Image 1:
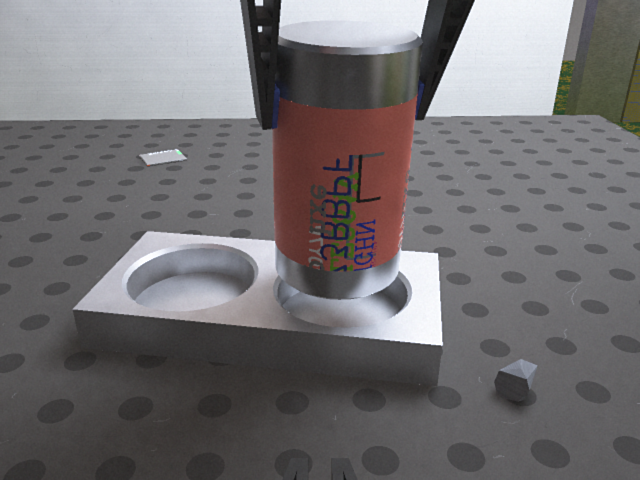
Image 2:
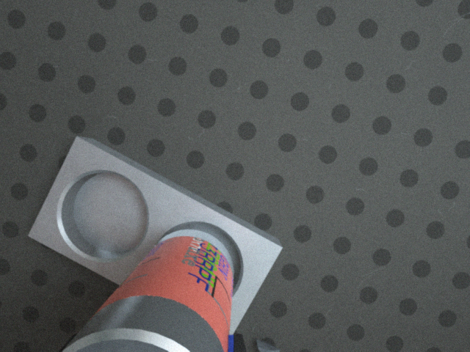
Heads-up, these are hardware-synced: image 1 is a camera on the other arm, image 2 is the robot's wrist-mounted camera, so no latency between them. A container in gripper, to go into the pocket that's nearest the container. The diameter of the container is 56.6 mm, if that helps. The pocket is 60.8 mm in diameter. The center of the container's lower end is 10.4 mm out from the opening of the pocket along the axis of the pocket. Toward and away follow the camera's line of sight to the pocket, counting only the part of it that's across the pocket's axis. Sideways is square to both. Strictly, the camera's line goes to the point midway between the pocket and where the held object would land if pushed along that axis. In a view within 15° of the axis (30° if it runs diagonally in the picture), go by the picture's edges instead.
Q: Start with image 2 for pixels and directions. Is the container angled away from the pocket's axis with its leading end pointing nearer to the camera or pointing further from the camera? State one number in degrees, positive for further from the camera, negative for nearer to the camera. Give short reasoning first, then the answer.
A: If it were straight, the container would be seen about 24° from end-on
It's seen about 26° from end-on
Its back end leans 26 - 24 = 2° further from the camera, so its leading end points nearer to the camera
So: -2
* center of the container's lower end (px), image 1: x=336, y=266
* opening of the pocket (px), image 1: x=342, y=286
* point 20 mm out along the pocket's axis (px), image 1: x=343, y=248
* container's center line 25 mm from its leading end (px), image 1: x=338, y=218
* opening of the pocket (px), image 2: x=196, y=267
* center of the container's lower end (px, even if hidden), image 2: x=190, y=270
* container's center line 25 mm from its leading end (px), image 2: x=182, y=289
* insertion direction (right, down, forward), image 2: [0.03, -0.07, 1.00]
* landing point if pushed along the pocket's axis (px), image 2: x=193, y=264
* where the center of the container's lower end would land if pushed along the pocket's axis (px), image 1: x=336, y=285
